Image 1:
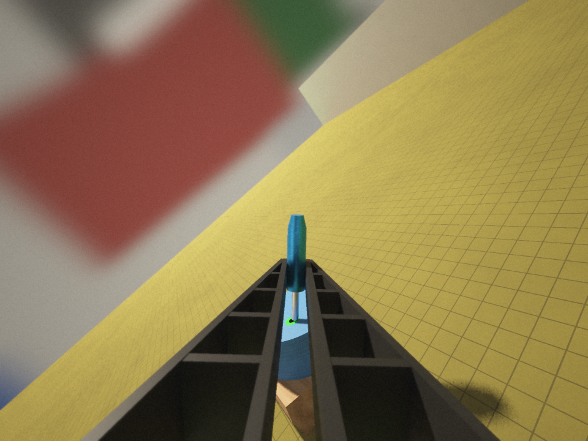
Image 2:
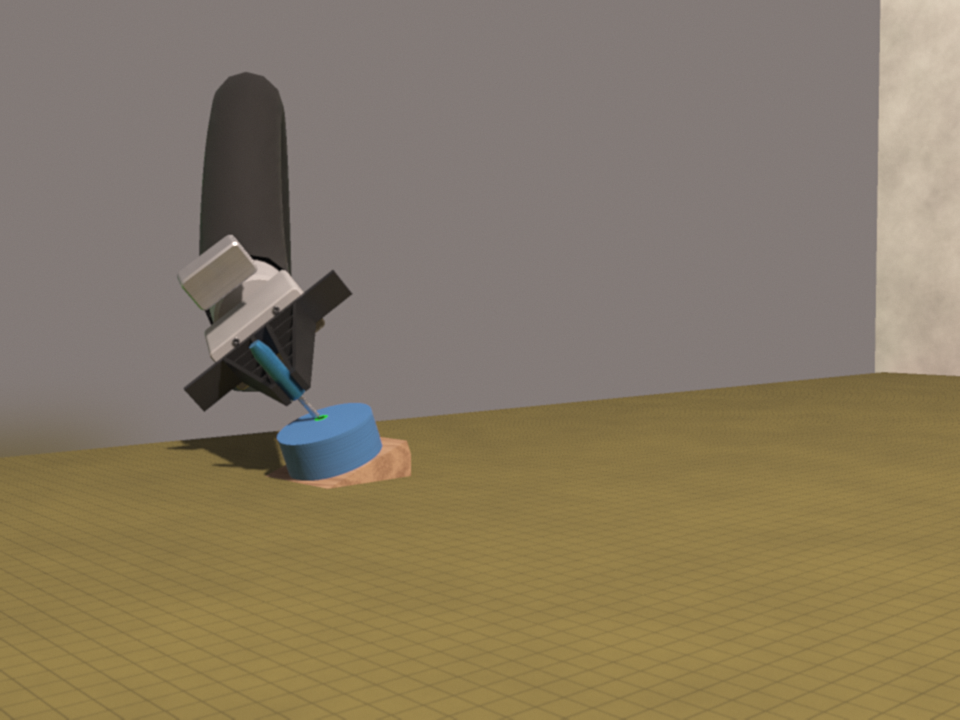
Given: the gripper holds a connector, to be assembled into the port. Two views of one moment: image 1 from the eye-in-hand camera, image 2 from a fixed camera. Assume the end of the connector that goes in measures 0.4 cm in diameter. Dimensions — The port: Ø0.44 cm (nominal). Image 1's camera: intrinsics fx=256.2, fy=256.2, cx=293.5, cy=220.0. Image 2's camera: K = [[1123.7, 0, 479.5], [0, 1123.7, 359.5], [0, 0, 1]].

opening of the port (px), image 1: (292, 320)
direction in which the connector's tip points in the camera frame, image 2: [0.56, 0.73, 0.38]
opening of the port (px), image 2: (321, 417)
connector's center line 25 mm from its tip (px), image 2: (290, 386)
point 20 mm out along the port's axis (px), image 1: (279, 288)
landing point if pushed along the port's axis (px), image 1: (295, 320)

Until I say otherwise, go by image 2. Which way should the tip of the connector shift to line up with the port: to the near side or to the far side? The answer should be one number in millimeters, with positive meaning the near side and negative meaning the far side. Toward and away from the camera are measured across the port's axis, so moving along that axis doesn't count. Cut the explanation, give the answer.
1
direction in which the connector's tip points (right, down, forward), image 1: [-0.02, 0.99, 0.13]

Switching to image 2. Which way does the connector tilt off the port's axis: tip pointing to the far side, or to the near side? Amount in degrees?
3 degrees to the far side

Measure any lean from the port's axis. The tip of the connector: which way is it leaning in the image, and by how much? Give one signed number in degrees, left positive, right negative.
-21°

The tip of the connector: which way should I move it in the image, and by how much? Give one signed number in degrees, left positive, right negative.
21°

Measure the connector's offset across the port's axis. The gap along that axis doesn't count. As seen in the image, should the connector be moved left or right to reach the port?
Right

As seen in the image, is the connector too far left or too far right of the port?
Too far left
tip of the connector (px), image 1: (295, 319)
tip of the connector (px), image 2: (317, 417)
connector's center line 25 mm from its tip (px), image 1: (296, 276)
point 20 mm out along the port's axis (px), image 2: (311, 386)
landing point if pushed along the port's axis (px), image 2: (317, 418)
